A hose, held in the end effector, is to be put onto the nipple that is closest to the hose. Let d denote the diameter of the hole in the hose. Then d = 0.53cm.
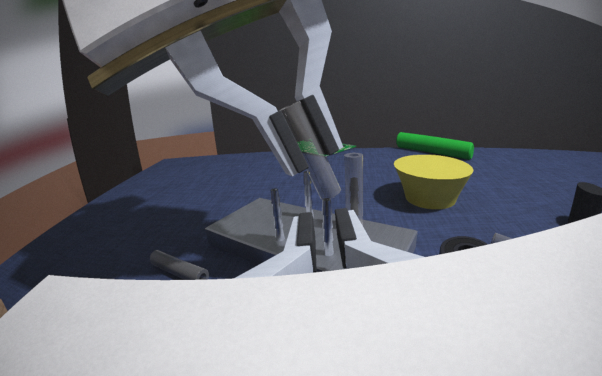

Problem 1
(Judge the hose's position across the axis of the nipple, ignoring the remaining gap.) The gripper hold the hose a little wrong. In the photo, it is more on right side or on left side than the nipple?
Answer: Right side
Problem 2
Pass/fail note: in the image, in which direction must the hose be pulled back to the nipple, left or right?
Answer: Left
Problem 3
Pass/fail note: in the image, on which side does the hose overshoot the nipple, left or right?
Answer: Right
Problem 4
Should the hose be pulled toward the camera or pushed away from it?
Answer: pushed
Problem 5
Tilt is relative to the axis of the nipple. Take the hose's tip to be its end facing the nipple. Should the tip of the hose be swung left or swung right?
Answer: It should be swung left.
